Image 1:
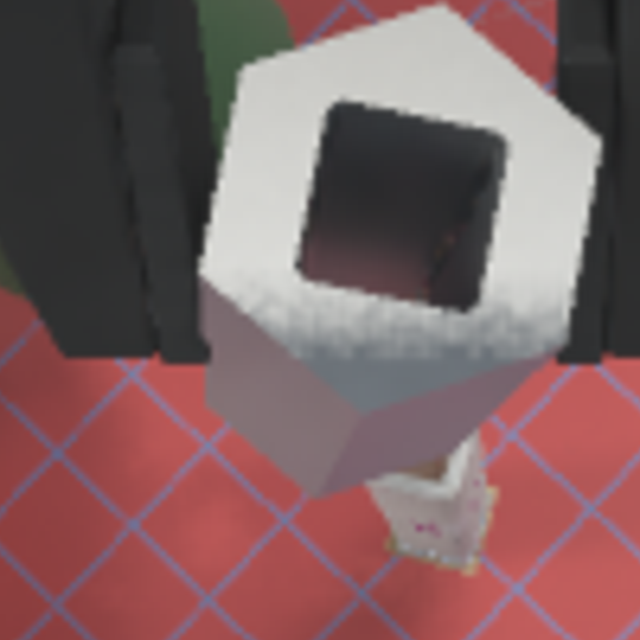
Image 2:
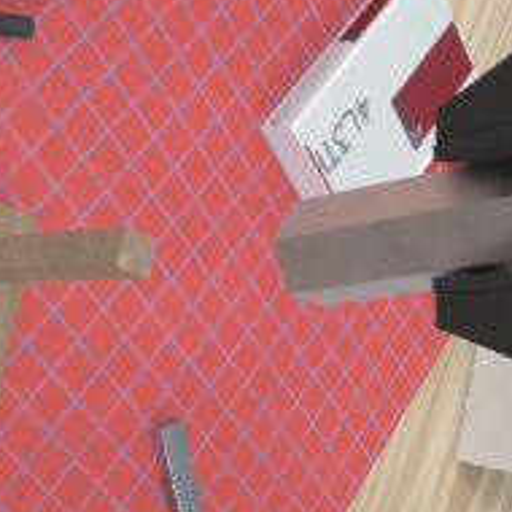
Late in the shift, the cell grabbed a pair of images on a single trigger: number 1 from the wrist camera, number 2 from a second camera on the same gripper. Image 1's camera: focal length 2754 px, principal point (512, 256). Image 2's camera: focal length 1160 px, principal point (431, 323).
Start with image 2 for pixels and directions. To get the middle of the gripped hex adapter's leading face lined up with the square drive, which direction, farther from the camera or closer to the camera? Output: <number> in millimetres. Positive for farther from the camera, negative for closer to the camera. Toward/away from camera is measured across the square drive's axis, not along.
-4.5

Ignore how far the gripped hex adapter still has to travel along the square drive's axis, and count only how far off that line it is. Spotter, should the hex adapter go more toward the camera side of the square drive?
Yes

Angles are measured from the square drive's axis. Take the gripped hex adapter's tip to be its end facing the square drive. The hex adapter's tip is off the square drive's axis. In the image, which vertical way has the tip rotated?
Down

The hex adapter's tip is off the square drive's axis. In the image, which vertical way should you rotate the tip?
Up
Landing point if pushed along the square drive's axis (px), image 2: (160, 260)
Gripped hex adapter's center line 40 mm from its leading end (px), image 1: (390, 238)
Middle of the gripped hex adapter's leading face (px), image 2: (307, 254)
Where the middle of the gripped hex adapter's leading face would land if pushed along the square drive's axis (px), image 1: (371, 420)
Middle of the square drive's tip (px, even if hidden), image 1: (387, 348)
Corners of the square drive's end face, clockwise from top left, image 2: (125, 226), (156, 239), (148, 279), (117, 266)
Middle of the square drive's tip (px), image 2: (137, 252)
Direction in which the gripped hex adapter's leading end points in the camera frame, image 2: [-0.83, 0.11, 0.54]

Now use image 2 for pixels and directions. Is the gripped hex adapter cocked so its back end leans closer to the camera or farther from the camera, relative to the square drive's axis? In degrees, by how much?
Farther, 1°

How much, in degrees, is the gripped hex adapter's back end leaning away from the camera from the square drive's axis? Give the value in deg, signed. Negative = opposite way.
1
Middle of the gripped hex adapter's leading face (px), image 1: (343, 358)
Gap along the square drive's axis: 29.5 mm
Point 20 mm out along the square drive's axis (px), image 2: (234, 248)
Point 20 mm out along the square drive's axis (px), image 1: (371, 300)
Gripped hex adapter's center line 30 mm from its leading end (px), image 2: (491, 221)

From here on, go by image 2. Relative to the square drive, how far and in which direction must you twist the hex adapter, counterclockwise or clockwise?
Twist it 5° clockwise.

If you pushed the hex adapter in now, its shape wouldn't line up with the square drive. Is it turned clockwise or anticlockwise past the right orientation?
It's turned anticlockwise past it.

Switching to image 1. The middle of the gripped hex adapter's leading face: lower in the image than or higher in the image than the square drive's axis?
Lower

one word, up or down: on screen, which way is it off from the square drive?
down
